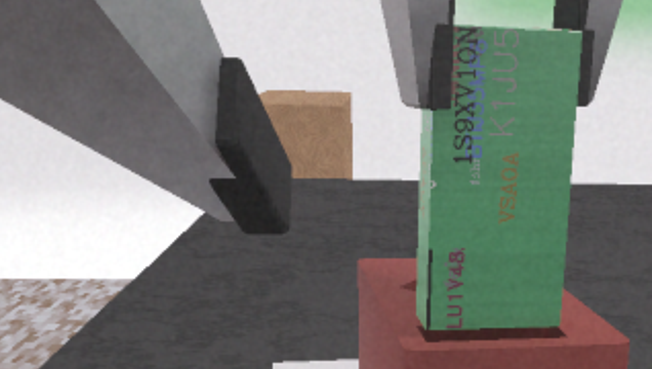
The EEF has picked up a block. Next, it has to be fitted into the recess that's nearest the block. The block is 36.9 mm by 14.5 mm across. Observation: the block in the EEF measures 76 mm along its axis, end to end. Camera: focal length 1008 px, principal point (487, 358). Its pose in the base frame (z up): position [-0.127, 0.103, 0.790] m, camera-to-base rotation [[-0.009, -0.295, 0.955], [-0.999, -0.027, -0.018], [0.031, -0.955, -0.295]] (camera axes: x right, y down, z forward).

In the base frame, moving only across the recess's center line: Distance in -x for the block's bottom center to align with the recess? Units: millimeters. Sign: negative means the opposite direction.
4
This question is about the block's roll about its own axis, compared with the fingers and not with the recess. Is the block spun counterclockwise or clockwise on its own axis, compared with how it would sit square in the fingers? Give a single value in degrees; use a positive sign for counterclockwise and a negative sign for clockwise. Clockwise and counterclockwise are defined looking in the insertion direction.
-25
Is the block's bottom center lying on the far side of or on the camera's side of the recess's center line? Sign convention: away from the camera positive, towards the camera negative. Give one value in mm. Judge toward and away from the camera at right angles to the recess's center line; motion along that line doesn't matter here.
4
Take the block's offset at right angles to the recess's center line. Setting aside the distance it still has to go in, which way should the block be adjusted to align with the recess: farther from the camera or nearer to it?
Nearer
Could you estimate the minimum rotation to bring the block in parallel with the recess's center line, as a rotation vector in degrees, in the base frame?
[-1, 2, 0]
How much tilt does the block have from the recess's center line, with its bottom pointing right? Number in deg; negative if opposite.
-1
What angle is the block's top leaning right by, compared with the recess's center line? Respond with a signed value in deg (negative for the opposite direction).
1
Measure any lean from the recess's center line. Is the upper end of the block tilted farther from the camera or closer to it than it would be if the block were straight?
closer
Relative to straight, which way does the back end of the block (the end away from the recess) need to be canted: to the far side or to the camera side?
Far side
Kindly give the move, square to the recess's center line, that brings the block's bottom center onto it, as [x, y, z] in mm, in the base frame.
[-3.6, -1.2, 0.0]
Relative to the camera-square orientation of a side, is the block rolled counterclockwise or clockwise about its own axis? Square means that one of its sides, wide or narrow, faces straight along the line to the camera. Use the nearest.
Counterclockwise
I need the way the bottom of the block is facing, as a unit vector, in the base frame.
[0.04, 0.02, -1.00]
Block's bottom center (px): (487, 320)
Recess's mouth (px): (491, 331)
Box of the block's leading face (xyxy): [415, 311, 559, 330]
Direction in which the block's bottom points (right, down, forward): [-0.05, 0.94, 0.33]
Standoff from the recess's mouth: 2 mm
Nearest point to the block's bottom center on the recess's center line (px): (491, 324)
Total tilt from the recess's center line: 2°
